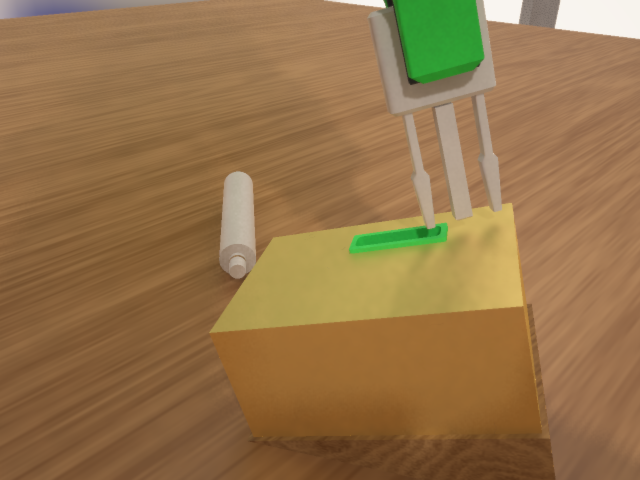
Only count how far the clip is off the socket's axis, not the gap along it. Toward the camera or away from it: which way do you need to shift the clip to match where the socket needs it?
Away
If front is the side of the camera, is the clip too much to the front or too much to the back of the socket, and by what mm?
Too much to the front, 1.5 mm.
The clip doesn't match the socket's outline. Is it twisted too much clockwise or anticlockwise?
anticlockwise
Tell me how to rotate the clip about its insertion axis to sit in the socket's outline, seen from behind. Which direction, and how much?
Clockwise, 17.4 degrees
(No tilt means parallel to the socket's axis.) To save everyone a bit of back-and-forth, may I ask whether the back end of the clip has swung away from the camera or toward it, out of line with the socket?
Away
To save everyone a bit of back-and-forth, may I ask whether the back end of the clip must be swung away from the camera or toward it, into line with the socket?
Toward
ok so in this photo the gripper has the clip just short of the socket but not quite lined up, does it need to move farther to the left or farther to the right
farther to the left
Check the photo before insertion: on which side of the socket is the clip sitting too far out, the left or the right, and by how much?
The right, 17.4 mm
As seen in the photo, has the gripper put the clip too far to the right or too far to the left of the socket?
It has put it too far to the right.
